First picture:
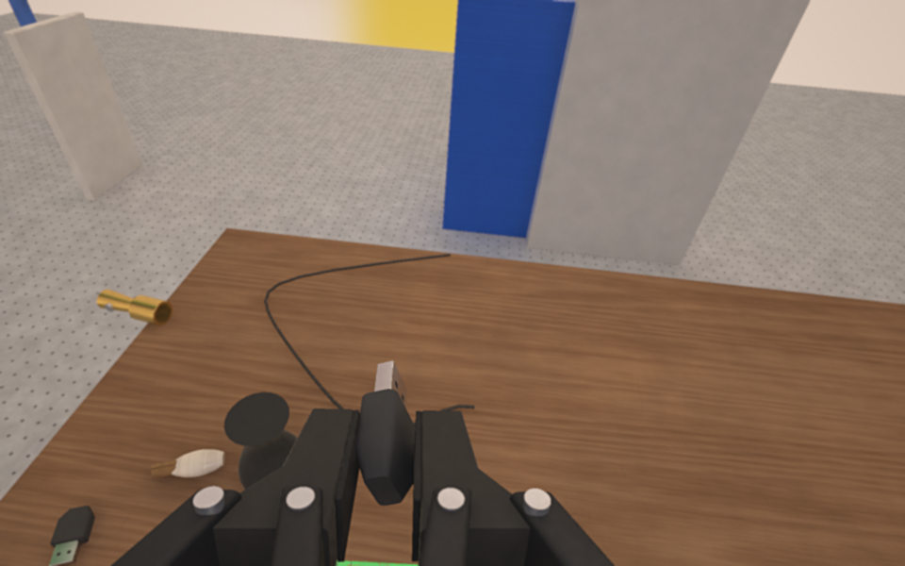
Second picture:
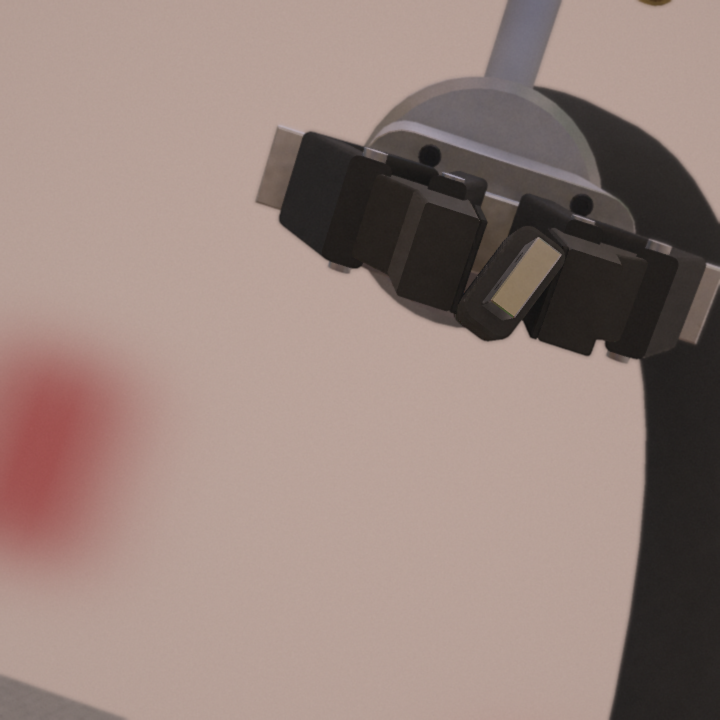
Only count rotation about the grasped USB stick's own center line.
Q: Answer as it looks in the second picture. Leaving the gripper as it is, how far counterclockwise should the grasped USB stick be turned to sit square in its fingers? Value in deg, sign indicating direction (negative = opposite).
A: 19
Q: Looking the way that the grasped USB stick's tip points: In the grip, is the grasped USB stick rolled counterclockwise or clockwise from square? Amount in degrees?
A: counterclockwise, 19°
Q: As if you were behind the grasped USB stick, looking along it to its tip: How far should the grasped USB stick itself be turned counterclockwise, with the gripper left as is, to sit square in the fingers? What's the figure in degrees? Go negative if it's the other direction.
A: -19
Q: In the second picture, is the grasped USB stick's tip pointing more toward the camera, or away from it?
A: toward
